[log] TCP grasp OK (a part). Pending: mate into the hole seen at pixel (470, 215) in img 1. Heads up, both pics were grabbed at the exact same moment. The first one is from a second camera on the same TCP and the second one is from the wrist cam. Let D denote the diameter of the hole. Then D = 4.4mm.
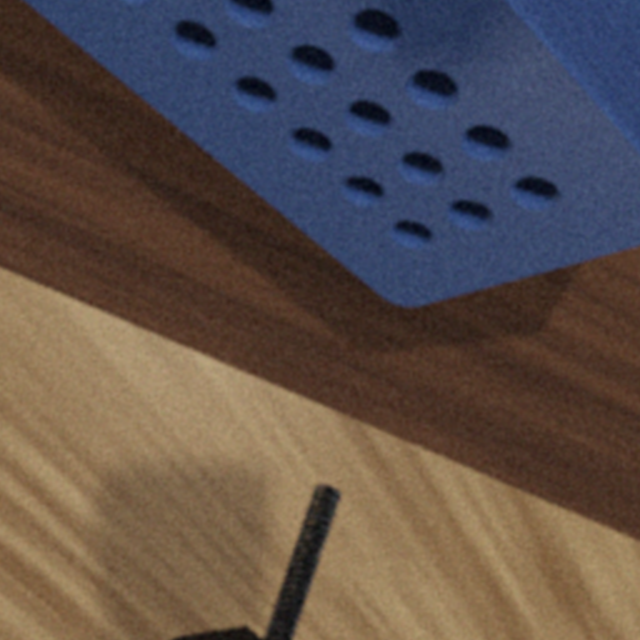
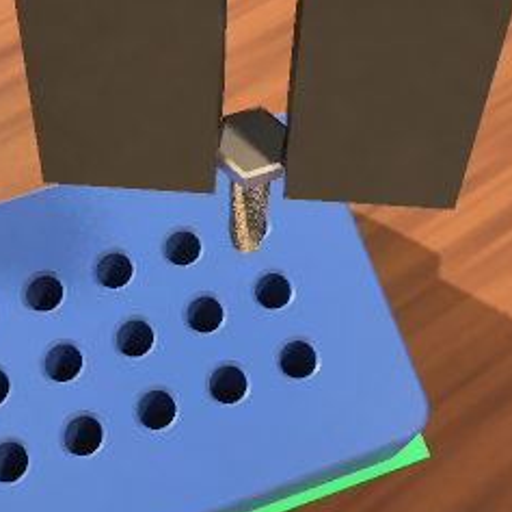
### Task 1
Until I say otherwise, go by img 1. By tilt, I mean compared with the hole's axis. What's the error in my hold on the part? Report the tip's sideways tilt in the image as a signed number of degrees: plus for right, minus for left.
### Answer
2°
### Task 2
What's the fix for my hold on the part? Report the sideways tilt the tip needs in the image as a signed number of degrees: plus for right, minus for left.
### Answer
-2°
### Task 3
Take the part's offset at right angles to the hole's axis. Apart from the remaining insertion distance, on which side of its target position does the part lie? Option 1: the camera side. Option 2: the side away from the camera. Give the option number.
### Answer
1
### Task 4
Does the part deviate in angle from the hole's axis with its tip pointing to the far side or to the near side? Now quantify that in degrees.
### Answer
Near side, 2 degrees
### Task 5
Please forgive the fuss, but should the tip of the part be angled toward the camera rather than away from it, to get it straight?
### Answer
No
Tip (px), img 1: [328, 489]
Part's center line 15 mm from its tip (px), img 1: [280, 634]
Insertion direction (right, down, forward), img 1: [0.28, -0.86, 0.42]
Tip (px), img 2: [246, 237]
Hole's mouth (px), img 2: [273, 289]
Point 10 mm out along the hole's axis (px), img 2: [276, 265]
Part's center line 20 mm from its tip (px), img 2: [251, 161]
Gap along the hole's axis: 36.4 mm
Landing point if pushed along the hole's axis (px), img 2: [242, 334]
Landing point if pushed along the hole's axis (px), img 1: [414, 197]
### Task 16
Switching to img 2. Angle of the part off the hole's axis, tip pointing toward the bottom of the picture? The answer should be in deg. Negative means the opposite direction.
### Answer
-3
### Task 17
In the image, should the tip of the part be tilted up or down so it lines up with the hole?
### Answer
down
